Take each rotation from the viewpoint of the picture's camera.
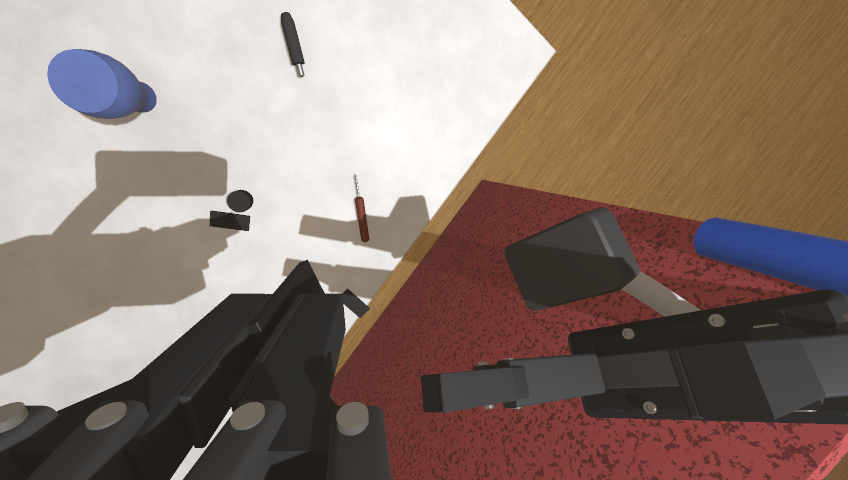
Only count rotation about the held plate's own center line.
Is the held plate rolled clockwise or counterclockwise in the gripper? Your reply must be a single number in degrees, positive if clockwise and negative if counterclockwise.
-20
